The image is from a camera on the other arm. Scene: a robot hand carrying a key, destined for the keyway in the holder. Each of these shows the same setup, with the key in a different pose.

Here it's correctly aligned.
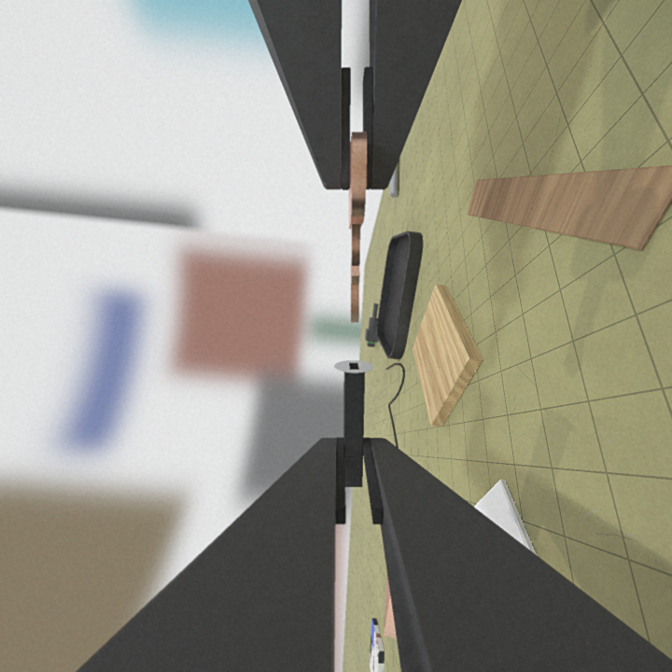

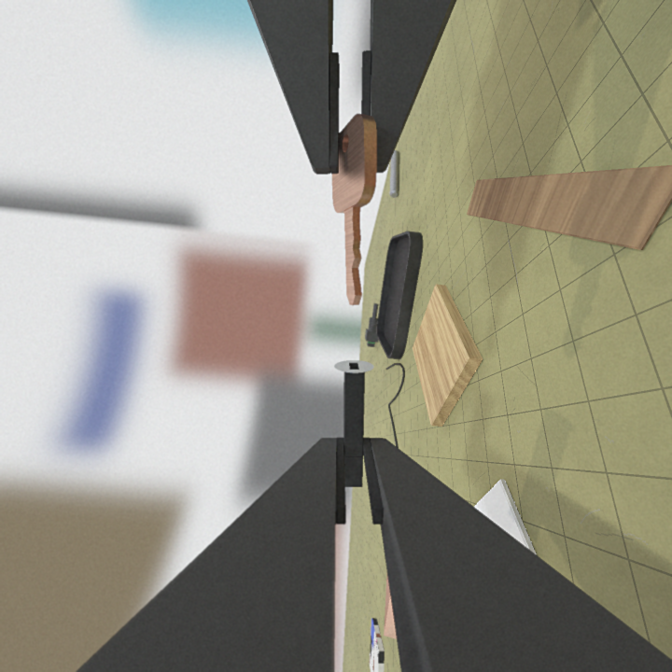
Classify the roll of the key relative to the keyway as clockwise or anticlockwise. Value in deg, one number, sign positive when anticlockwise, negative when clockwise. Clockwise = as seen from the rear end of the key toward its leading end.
24

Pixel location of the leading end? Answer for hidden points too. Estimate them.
(354, 305)

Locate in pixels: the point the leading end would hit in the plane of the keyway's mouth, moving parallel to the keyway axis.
(353, 363)

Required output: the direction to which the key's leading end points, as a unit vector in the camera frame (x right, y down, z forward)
[0.03, 0.98, 0.21]

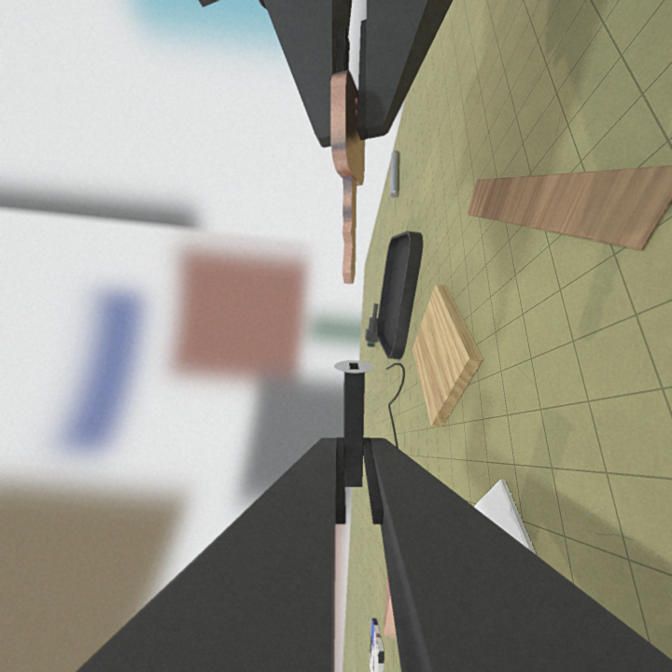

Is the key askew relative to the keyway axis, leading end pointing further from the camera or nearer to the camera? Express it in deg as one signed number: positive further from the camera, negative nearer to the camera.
0

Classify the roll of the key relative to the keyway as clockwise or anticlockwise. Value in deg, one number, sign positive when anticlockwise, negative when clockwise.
-18

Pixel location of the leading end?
(348, 283)

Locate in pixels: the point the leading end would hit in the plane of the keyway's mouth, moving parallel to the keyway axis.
(348, 367)

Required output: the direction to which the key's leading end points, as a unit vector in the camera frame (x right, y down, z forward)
[0.00, 0.98, 0.21]

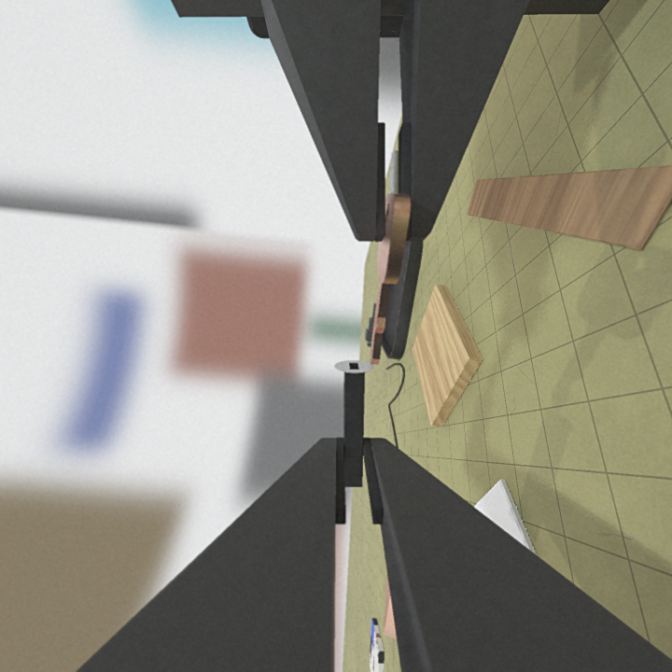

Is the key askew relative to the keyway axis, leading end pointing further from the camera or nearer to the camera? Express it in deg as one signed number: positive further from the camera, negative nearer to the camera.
13

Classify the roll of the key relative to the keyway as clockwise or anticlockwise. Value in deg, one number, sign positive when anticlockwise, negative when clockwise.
-1

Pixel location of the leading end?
(374, 362)

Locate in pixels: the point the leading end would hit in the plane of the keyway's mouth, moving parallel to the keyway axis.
(374, 364)

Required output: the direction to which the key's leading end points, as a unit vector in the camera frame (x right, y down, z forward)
[-0.06, 0.90, 0.44]

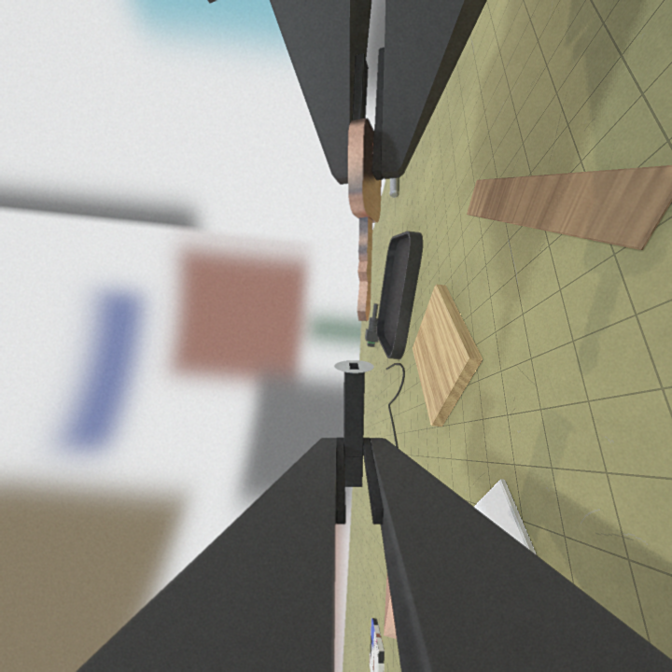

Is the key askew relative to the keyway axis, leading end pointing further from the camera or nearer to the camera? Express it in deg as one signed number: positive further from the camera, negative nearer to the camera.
0

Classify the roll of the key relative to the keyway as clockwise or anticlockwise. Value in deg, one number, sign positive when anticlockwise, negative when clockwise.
-20

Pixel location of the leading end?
(363, 320)

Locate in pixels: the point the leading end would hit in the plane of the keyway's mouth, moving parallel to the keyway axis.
(362, 370)

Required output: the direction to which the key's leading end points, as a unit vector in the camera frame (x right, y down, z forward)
[0.00, 0.98, 0.21]

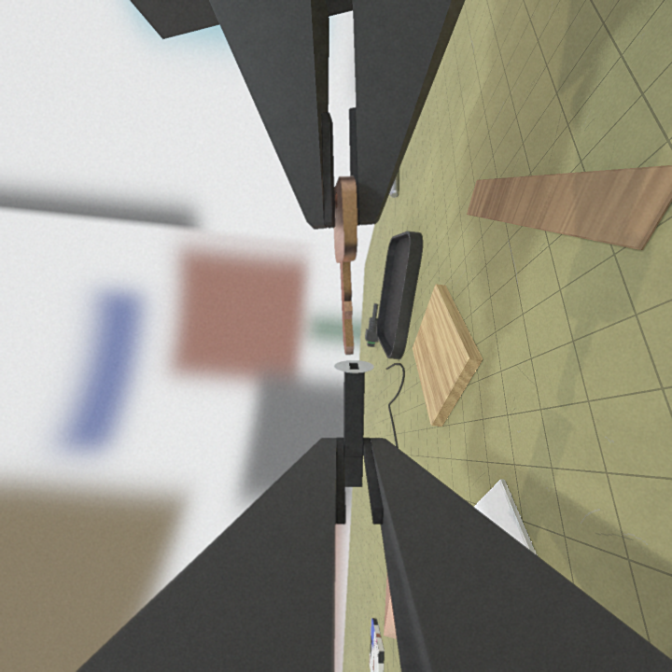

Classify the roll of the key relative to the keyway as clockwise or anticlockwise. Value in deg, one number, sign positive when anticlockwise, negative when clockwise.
7

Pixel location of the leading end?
(349, 354)

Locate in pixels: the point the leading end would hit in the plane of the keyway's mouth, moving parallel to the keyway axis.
(348, 366)

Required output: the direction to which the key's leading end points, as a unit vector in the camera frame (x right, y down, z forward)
[0.05, 0.98, 0.21]

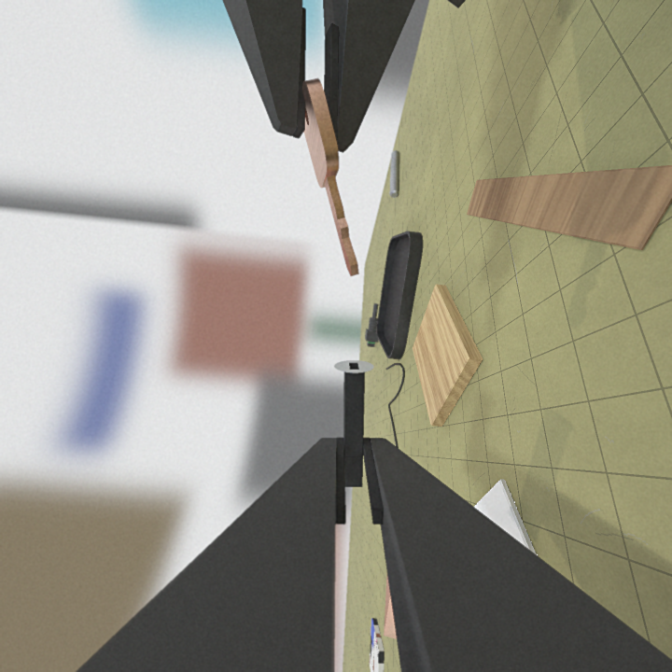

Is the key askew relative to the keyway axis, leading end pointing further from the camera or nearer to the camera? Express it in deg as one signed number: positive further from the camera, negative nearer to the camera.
2

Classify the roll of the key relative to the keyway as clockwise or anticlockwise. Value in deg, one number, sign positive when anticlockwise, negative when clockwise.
10

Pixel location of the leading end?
(354, 275)

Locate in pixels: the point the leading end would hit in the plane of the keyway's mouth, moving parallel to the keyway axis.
(353, 362)

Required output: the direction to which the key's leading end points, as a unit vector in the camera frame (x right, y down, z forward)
[0.27, 0.94, 0.22]

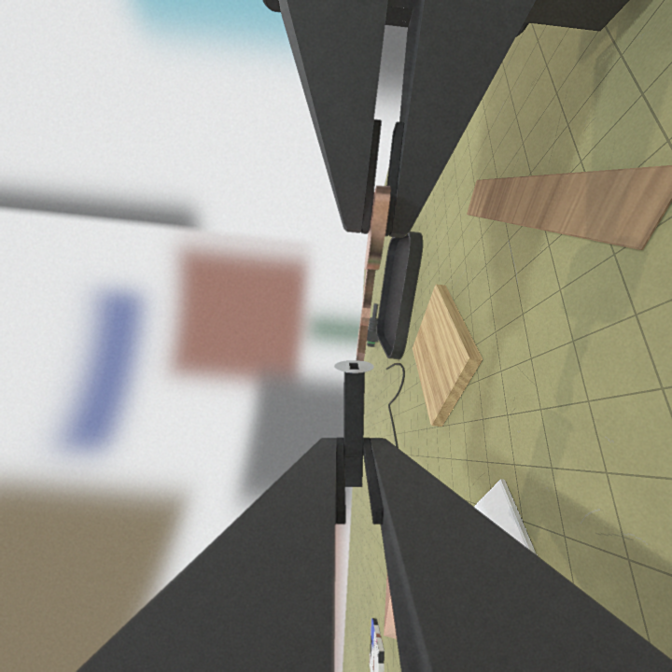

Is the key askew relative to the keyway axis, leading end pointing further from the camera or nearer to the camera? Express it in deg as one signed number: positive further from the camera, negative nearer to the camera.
-1

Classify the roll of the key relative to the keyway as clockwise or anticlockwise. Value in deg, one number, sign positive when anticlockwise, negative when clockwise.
-3

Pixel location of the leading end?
(359, 360)

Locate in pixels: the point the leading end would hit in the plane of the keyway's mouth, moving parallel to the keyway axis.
(359, 366)

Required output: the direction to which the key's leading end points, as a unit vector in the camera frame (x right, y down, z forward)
[-0.10, 0.97, 0.20]
